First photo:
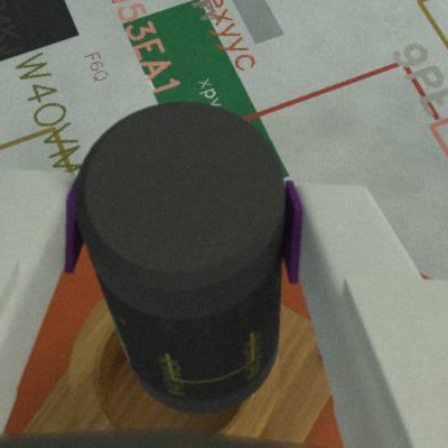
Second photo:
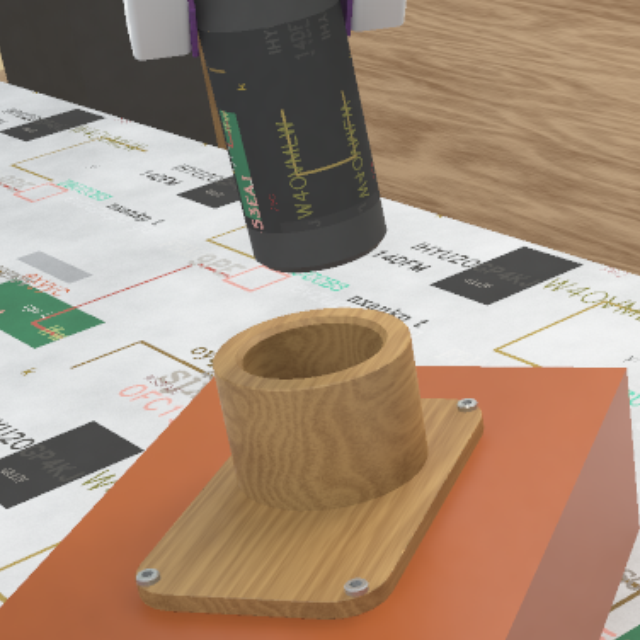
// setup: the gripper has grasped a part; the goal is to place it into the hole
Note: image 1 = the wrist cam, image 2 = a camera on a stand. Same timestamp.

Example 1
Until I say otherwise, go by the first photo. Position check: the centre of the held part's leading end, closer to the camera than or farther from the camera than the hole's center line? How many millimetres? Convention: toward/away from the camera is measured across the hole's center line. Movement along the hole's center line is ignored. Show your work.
The first photo: leading end at (202, 339), hole at (174, 368)
The second photo: leading end at (322, 249), hole at (311, 346)
Let g be the gap along the axis, d the offset away from the first photo's camera, and s the offset to the right in the first photo
s ≈ 6.6 mm
In the first photo it looks 5.4 mm out along the axis: 0.28 g + 0.96 d - 0.05 s = 5.4
In the second photo it looks 22.3 mm out along the axis: 0.92 g + 0.38 d + 0.08 s = 22.3
Solving: g = 24.1 mm, d = -1.1 mm
Final answer: 1.1 mm closer
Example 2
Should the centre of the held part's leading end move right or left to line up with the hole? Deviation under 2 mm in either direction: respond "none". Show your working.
Leading end at (202, 339), hole at (174, 368)
Gap along the axis ≈ 24.0 mm
Pushed straight in, it lands at (202, 371)
Its miss has a component of 28.2 px right
Scale that way ≈ 4.3 px/mm
Offset = 28.2 / 4.3 = 6.6 mm
Final answer: left
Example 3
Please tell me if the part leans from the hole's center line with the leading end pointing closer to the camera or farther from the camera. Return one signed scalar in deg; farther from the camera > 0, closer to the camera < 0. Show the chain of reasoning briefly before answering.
Leading end at (202, 339)
50 mm back along its center line: (187, 241)
If it were straight, that would be at (201, 247)
The difference has a component of 6.3 px farther from the camera
At about 5.48 px/mm, that's 6.3 / 5.48 = 1.1 mm
Its top leans asin(1.1 / 50) = 1° that way, so its leading end points closer to the camera
Final answer: -1
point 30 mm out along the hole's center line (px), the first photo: (170, 327)
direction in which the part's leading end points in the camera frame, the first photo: [0.05, 0.52, 0.85]
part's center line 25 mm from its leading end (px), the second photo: (299, 149)
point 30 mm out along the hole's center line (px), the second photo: (290, 231)
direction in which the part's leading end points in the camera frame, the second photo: [0.16, 0.86, 0.48]
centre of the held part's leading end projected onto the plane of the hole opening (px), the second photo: (338, 341)
